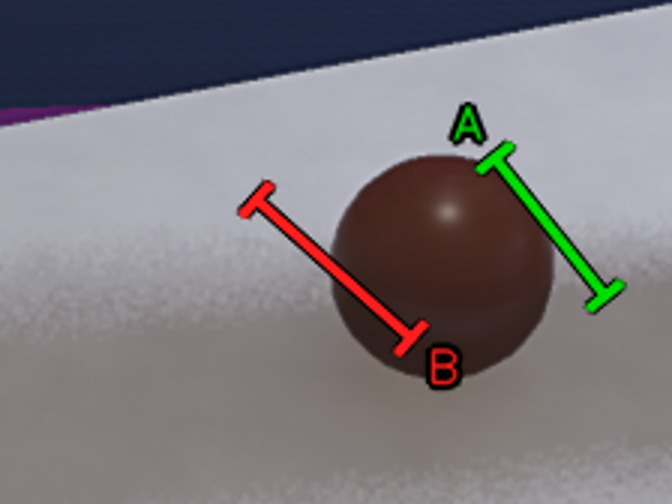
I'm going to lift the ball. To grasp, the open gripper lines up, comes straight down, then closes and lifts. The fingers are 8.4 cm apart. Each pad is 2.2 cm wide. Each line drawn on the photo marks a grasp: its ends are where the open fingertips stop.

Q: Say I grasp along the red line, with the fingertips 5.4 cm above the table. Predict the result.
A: The fingers miss it, and close on air.
